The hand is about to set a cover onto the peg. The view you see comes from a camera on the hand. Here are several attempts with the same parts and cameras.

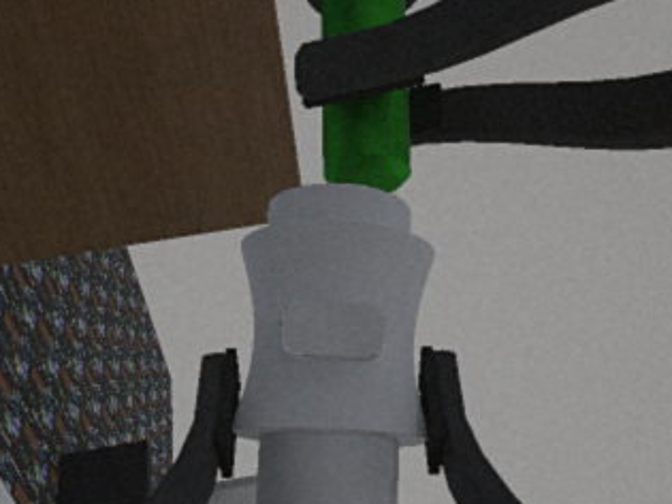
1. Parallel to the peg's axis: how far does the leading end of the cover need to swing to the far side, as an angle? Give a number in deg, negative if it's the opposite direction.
+2.8
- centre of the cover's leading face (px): [339, 209]
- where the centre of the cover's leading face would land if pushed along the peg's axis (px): [339, 182]

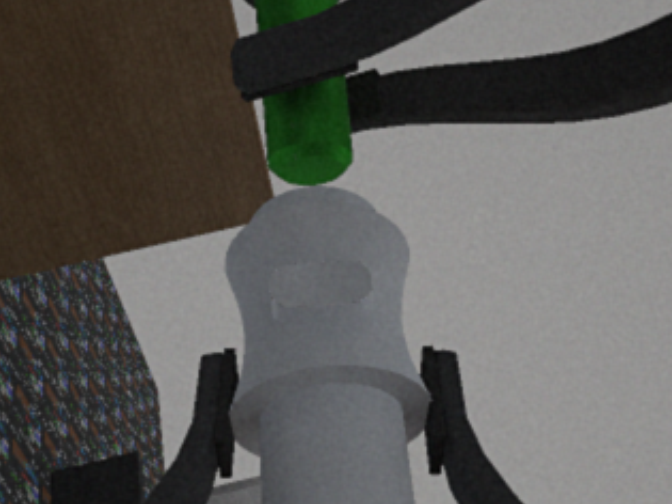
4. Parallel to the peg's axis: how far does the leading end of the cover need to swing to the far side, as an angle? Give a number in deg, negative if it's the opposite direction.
-19.3
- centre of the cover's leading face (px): [315, 232]
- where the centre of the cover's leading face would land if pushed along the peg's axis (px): [311, 186]

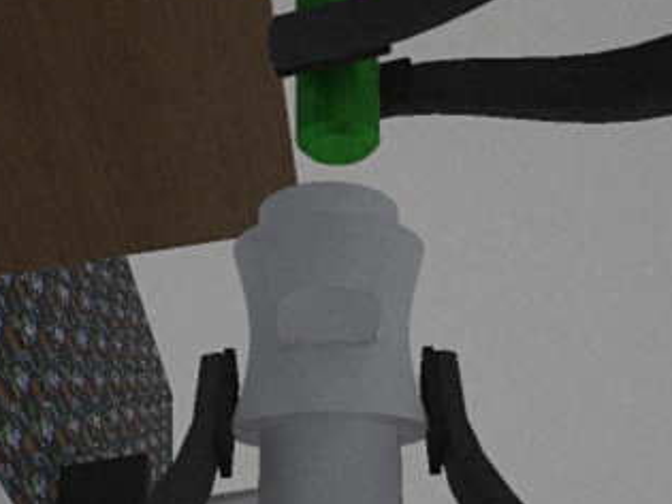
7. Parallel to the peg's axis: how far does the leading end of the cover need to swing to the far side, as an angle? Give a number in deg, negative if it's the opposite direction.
-2.3
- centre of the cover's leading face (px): [328, 214]
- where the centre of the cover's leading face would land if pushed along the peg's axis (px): [327, 142]

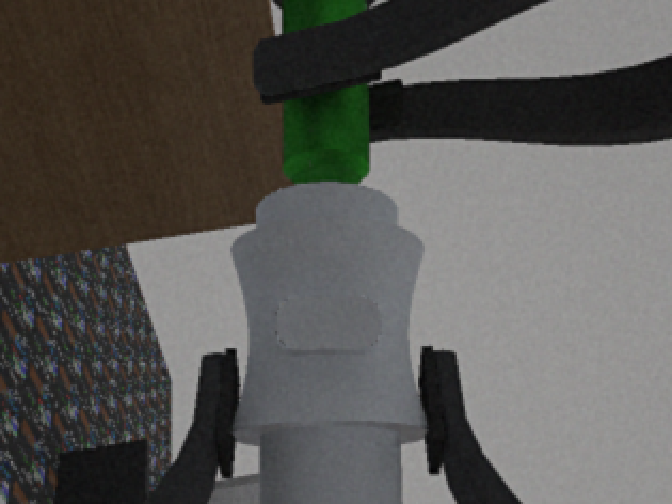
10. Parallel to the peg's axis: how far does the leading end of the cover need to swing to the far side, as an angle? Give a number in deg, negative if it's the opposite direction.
0.0
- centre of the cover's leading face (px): [327, 211]
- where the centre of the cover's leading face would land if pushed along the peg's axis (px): [326, 179]

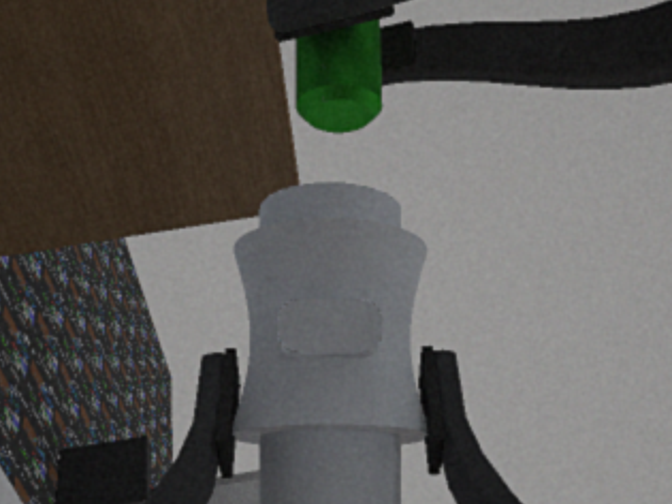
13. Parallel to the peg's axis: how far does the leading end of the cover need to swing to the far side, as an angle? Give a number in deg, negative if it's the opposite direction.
+1.4
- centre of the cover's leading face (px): [330, 210]
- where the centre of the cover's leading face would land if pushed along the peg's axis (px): [329, 116]

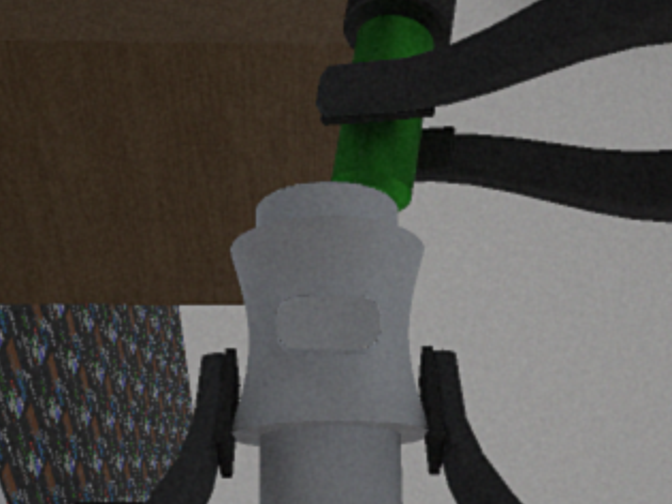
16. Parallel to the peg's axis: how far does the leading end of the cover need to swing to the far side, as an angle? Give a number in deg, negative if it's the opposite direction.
+5.8
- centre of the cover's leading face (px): [327, 211]
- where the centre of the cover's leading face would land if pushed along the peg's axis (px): [334, 173]

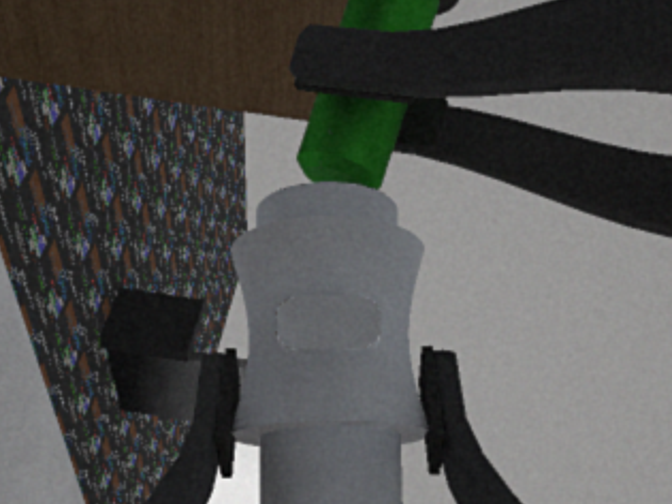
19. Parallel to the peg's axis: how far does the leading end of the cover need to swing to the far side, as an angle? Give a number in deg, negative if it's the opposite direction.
-8.3
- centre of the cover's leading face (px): [327, 211]
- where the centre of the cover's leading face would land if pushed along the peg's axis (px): [335, 185]

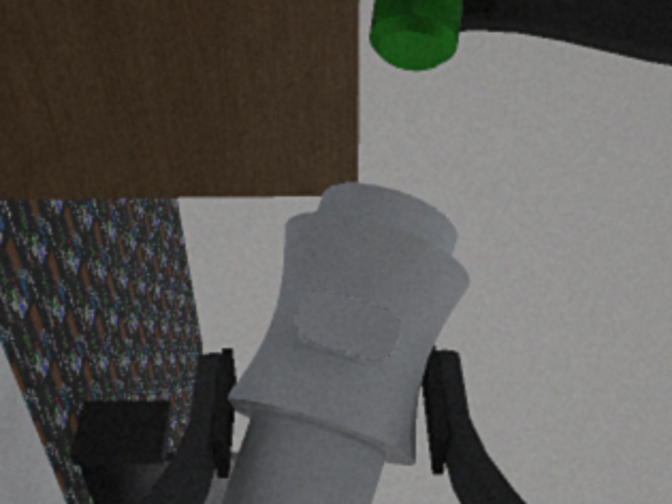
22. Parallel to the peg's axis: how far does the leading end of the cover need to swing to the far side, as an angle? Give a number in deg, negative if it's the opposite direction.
+0.3
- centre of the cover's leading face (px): [389, 217]
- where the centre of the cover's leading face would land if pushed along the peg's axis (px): [409, 71]
